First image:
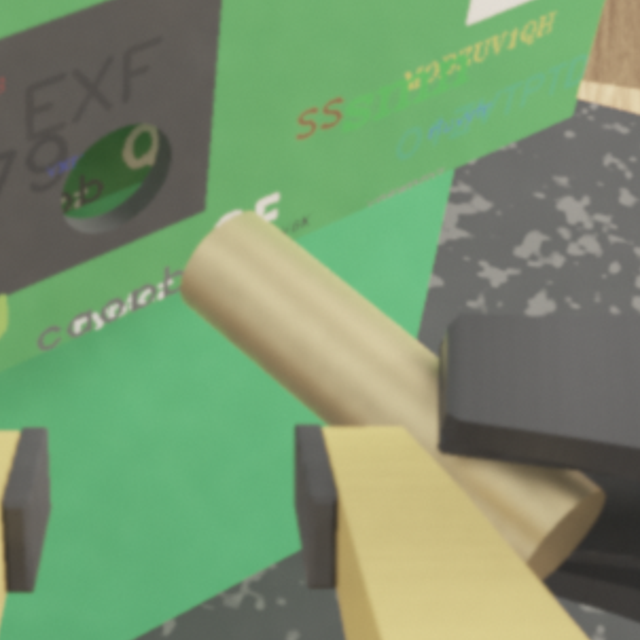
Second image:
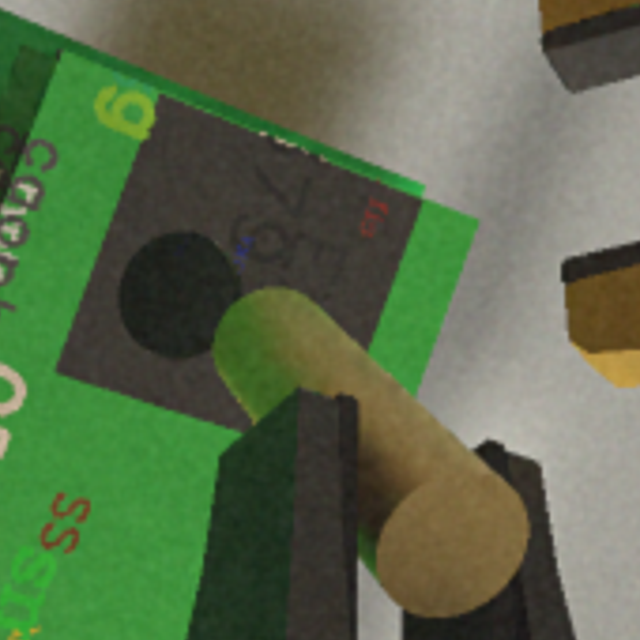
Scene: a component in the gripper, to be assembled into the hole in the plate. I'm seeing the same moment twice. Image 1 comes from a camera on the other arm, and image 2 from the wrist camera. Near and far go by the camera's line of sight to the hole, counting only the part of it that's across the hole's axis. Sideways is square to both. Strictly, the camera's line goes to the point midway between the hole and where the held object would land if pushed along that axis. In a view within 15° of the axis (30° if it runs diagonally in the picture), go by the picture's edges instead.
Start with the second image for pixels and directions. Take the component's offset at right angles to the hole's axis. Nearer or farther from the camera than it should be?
farther
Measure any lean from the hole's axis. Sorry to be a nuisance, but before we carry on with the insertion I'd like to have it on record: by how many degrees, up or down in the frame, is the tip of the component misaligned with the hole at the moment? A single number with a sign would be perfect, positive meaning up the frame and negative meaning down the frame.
+9°
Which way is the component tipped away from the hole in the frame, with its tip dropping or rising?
rising
